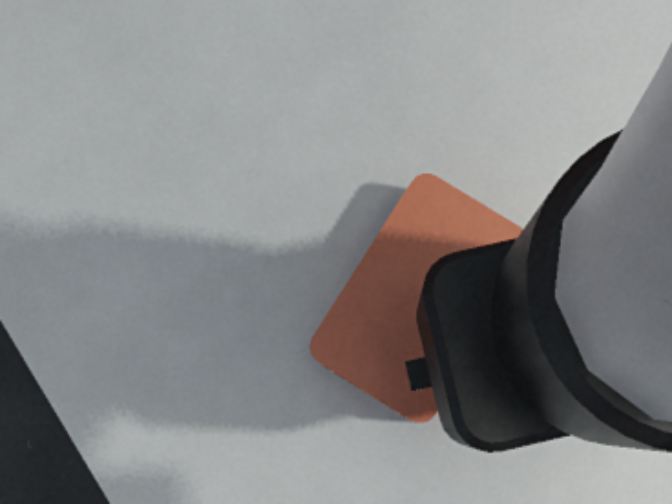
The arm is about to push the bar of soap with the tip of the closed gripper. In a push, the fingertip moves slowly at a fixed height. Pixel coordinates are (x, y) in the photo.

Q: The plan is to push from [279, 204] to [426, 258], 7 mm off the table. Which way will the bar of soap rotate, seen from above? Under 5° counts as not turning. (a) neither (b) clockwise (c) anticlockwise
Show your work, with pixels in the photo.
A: In the photo, it goes mostly right.
The center of mass is at [422, 300].
The push's line passes above the center of mass.
Pushing right, above the center of mass, turns it clockwise.
Answer: b
